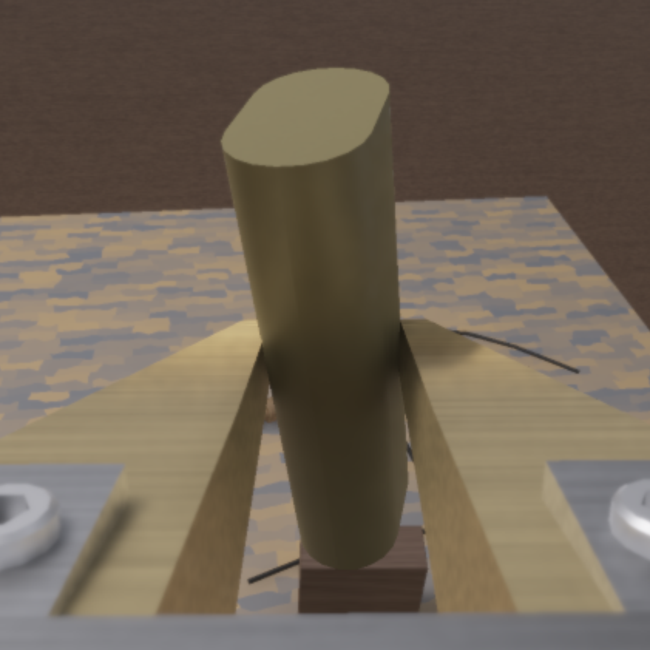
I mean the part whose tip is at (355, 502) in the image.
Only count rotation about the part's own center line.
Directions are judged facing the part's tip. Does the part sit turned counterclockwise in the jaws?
Yes
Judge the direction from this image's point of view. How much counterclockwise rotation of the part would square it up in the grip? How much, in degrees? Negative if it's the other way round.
13
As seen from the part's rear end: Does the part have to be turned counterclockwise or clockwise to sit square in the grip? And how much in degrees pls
13° counterclockwise
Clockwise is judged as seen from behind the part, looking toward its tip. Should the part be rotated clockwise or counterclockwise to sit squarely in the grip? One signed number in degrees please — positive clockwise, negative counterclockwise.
-13
